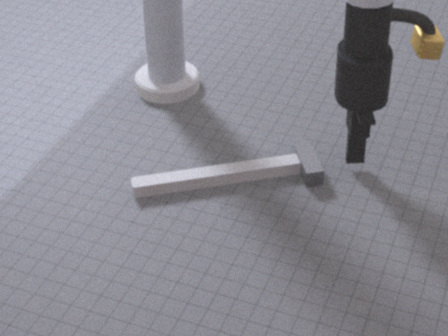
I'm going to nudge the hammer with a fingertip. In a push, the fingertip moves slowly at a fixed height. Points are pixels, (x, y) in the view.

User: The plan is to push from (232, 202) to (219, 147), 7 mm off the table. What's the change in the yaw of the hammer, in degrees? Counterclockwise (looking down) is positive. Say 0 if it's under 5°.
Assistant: -39
